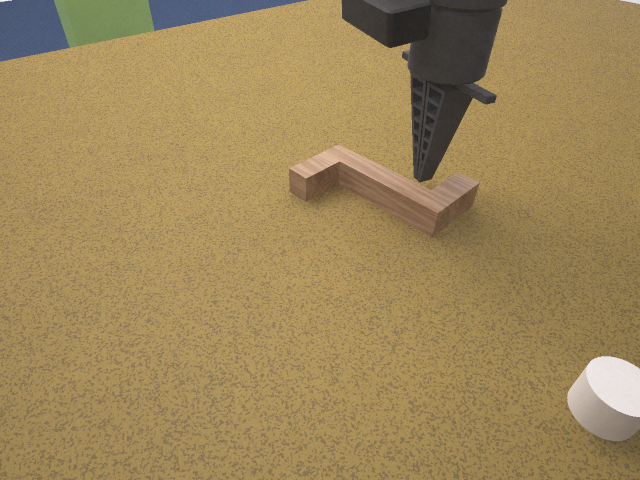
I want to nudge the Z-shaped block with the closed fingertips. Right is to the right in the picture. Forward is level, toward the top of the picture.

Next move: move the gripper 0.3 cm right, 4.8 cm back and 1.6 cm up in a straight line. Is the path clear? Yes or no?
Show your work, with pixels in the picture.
Path of the gripper's tip: (422, 178) to (439, 193)
Height above the table: 1.0 cm to 2.5 cm
After 2.8 cm, a finger hits the Z-shaped block at (444, 181).
Answer: No
